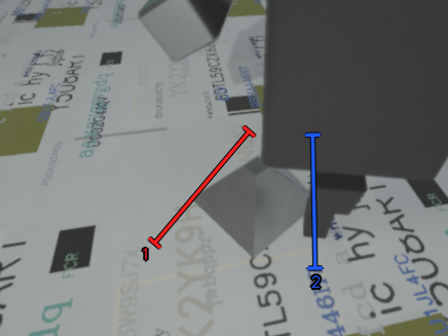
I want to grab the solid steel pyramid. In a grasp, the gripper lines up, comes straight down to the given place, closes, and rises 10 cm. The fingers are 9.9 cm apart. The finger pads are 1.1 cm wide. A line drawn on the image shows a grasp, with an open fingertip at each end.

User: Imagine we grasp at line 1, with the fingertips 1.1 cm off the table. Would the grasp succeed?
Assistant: No
